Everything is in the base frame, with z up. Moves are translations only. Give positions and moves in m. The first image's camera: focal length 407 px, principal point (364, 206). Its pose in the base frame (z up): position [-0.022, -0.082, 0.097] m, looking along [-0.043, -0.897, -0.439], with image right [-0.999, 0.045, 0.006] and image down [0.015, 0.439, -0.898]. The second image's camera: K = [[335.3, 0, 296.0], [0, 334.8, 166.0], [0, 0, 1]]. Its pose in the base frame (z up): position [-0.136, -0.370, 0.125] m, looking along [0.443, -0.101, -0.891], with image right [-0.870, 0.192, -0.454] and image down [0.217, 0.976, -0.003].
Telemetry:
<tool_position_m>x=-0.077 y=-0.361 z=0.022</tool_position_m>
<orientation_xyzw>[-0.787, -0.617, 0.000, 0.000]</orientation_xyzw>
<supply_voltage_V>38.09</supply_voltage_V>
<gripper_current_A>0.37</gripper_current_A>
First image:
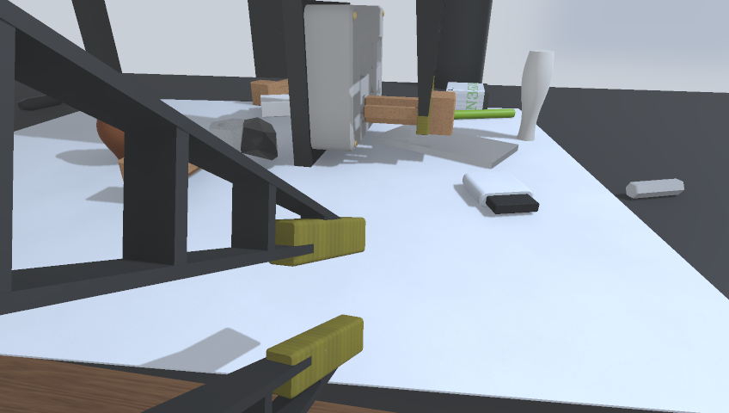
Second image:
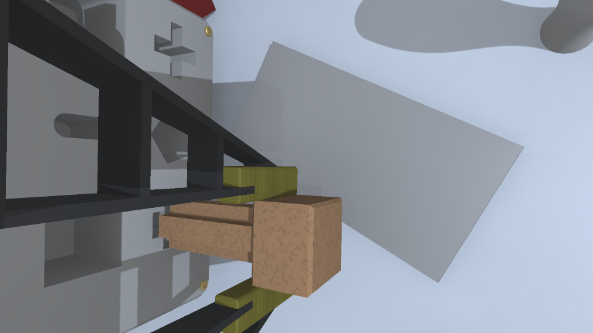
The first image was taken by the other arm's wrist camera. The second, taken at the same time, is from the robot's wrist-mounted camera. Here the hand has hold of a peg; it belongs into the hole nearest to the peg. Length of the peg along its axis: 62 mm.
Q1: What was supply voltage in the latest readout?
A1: 38.09 V
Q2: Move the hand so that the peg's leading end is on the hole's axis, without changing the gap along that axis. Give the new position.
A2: x=-0.077 y=-0.361 z=0.022
